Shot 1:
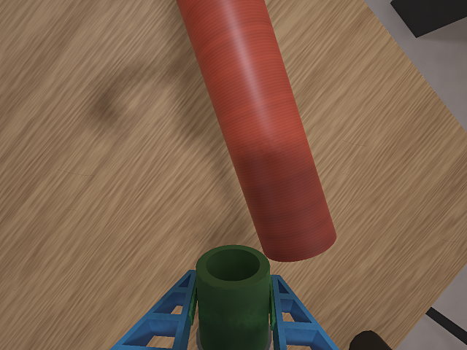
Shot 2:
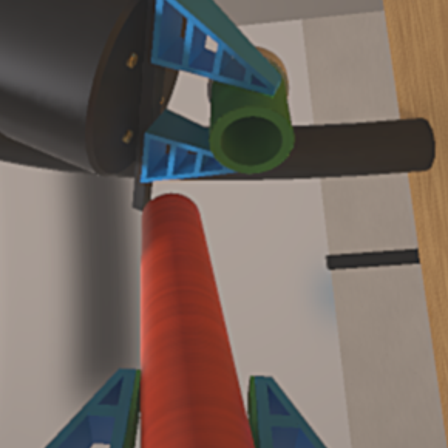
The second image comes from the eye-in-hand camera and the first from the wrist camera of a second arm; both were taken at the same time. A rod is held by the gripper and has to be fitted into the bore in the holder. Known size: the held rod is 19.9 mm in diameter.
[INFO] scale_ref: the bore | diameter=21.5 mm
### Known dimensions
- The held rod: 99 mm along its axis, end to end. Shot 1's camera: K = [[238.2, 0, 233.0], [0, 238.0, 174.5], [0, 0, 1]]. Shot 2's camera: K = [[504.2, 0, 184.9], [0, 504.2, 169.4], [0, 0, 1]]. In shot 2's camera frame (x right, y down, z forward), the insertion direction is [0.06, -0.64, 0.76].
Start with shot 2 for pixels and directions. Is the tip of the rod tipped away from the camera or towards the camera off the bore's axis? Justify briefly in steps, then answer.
If it were straight, the rod would be seen about 46° from end-on
It's seen about 28° from end-on
Its back end leans 46 - 28 = 18° towards the camera, so its tip points away from the camera
Final answer: away

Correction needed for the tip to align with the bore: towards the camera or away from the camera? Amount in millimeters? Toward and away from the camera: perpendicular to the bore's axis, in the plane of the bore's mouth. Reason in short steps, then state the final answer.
Shot 2: tip at x=171, y=219, bore at x=251, y=141
Shot 1: tip at x=298, y=241, bore at x=232, y=263
Let g be the gap along the axis, d the offset away from shot 2's camera, and s the offset to the right in shot 2
s ≈ -26.4 mm
In shot 2 it looks 23.9 mm out along the axis: 0.6 g + 0.79 d + 0.1 s = 23.9
In shot 1 it looks 5.3 mm out along the axis: 0.83 g + 0.04 d + 0.55 s = 5.3
Solving: g = 23.1 mm, d = 16.0 mm
Final answer: towards, 16.0 mm

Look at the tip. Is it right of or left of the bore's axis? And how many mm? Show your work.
Tip at x=171, y=219, bore at x=251, y=141
Gap along the axis ≈ 23.1 mm
Pushed straight in, it lands at x=176, y=174
Its miss has a component of 74.0 px left
Scale that way ≈ 2.8 px/mm
Offset = 74.0 / 2.8 = 26.4 mm
Final answer: left, 26.4 mm
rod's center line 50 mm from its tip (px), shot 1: x=238, y=60
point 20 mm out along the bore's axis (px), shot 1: x=232, y=216
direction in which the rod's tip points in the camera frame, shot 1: [0.33, 0.94, 0.11]
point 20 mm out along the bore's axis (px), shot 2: x=253, y=180
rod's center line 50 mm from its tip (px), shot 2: x=181, y=316
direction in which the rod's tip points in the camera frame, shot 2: [-0.08, -0.38, 0.92]
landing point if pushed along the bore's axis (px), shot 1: x=294, y=312

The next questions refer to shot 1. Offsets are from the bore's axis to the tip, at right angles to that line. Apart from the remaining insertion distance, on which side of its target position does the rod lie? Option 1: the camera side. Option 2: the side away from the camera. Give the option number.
1

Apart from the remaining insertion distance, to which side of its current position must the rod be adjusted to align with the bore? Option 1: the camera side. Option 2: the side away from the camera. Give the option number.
2
